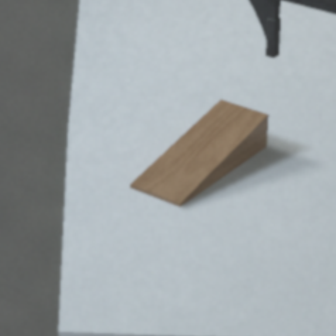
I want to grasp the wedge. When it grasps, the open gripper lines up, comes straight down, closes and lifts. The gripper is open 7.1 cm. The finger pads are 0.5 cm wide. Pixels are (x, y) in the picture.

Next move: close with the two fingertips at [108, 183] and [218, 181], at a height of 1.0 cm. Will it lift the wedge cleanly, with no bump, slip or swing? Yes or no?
No
